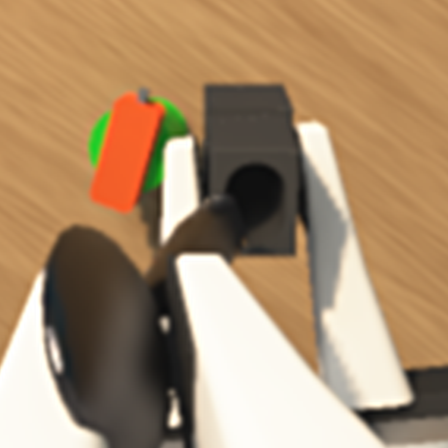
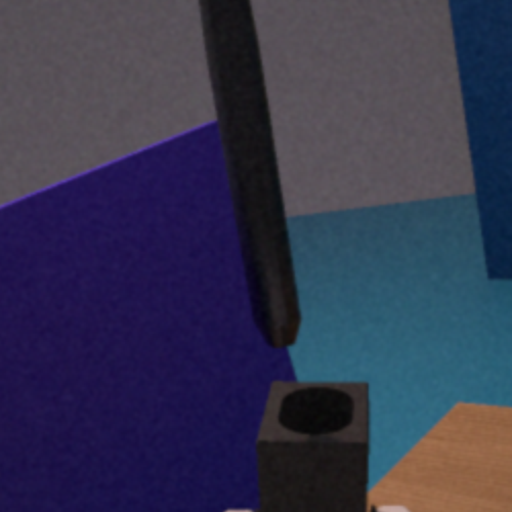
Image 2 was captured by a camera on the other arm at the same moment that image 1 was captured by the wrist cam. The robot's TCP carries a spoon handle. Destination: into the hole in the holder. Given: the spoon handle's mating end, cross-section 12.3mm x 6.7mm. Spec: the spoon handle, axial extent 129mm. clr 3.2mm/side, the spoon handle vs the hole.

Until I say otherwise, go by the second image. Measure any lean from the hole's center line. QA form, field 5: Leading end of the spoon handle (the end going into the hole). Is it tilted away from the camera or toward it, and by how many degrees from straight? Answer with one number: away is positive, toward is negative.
-10°

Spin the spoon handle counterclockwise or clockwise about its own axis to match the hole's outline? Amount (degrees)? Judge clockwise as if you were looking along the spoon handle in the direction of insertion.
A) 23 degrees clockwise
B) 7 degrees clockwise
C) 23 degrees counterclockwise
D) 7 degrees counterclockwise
A

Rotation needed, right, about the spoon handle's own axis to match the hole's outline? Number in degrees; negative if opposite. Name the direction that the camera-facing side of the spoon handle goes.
-23

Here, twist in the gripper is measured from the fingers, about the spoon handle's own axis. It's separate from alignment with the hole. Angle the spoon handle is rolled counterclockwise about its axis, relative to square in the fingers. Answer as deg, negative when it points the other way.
21

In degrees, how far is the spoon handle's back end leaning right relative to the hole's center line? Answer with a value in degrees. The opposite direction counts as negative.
-8

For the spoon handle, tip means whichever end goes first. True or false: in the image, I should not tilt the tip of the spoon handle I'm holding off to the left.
False
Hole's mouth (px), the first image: [254, 204]
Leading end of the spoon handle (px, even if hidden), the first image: [228, 219]
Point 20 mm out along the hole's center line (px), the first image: [259, 232]
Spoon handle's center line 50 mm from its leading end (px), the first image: [191, 258]
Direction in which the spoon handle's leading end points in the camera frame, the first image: [0.26, -0.12, 0.96]
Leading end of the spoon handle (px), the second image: [281, 343]
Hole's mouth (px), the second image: [316, 409]
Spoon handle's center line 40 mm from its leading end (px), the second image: [237, 83]
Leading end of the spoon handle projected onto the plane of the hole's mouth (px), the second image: [283, 408]
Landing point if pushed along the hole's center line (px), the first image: [227, 203]

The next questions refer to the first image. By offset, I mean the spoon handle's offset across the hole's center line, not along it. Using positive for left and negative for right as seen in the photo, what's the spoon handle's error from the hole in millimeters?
+5.8 mm
